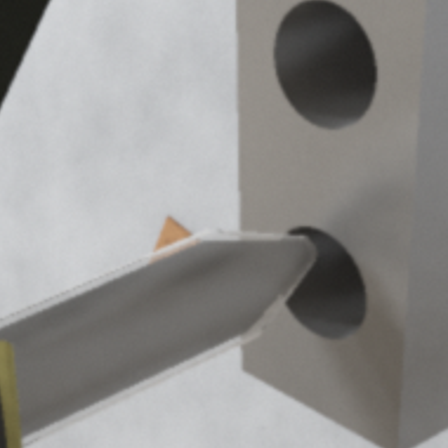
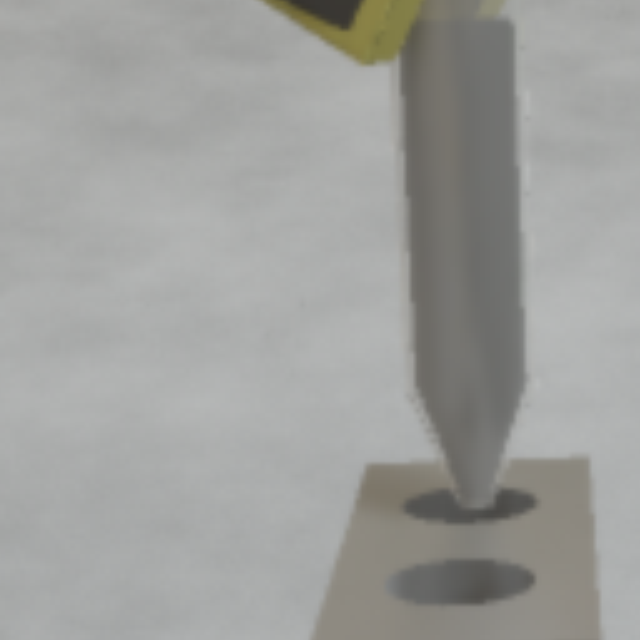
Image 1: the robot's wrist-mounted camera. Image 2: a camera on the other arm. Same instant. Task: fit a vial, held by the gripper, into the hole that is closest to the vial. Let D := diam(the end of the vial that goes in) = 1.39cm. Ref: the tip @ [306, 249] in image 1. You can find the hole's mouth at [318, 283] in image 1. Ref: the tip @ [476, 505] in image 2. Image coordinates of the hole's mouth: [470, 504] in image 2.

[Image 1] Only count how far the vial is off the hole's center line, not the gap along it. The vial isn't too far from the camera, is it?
No, it isn't.
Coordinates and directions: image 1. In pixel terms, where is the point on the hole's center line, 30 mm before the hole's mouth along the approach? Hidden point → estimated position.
[123, 374]
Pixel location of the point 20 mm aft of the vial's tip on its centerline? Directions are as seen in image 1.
[177, 307]
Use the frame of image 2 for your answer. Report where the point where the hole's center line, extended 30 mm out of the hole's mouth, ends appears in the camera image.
[458, 230]
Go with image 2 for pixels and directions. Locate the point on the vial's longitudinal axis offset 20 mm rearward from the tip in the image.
[468, 320]
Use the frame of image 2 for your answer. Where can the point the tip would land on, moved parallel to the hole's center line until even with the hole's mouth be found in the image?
[476, 516]
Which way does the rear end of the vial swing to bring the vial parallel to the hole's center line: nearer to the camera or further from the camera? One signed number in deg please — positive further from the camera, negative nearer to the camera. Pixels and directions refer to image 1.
0
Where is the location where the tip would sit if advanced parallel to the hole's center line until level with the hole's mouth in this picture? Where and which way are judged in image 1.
[313, 246]
